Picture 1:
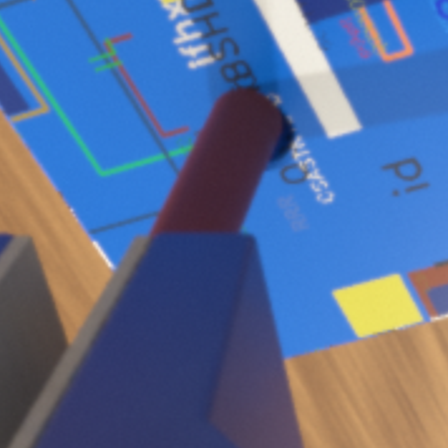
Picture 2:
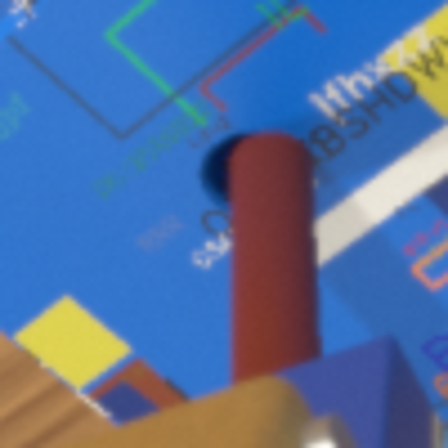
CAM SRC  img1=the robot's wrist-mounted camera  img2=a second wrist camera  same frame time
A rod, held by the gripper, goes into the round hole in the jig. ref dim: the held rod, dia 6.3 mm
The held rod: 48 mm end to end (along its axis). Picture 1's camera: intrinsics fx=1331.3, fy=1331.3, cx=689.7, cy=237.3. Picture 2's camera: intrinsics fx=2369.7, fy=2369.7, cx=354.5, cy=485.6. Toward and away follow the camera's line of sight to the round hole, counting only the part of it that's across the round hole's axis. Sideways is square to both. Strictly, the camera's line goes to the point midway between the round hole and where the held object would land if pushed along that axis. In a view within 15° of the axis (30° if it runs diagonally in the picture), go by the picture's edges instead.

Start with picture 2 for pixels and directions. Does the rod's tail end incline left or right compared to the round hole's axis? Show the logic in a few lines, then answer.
Tip at (271, 166)
20 mm back along its center line: (276, 335)
If it were straight, that would be at (264, 327)
The difference has a component of 11.9 px right
At about 14.35 px/mm, that's 11.9 / 14.35 = 0.8 mm
Its tail end leans asin(0.8 / 20) = 2° that way, so its tip points left
Answer: right

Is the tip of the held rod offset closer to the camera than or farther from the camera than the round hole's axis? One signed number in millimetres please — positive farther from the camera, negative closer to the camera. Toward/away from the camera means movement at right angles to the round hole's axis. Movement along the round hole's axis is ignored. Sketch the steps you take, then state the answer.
Picture 2: tip at (271, 166), round hole at (252, 175)
Picture 1: tip at (247, 119), round hole at (255, 134)
Let g be the gap along the axis, d the offset away from picture 2's camera, and s the offset to the right in picture 2
s ≈ 1.5 mm
In picture 2 it looks -0.8 mm out along the axis: 0.56 g + 0.83 d - 0.01 s = -0.8
In picture 1 it looks -1.3 mm across the axis (right is positive): 1.0 d - 0.07 s = -1.3
Solving: g = 0.4 mm, d = -1.2 mm
Answer: -1.2

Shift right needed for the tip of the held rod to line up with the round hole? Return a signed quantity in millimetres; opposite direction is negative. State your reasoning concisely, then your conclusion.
Tip at (271, 166), round hole at (252, 175)
Gap along the axis ≈ 0.3 mm
Pushed straight in, it lands at (272, 163)
Its miss has a component of 19.1 px right
Scale that way ≈ 13.14 px/mm
Offset = 19.1 / 13.14 = 1.5 mm
Answer: -1.5

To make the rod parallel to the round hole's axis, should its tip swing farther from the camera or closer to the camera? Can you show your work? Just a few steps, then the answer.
If it were straight, the rod would be seen about 34° from end-on
It's seen about 36° from end-on
Its tail end leans 36 - 34 = 2° farther from the camera, so its tip points closer to the camera
Answer: farther
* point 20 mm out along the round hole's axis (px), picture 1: (192, 259)
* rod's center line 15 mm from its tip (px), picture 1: (208, 205)
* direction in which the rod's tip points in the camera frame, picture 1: [-0.06, -0.55, 0.83]
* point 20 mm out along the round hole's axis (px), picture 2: (243, 336)
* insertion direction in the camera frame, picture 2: [0.00, -0.66, 0.75]
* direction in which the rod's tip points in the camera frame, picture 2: [-0.04, -0.69, 0.72]
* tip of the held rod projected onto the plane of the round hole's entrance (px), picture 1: (248, 117)
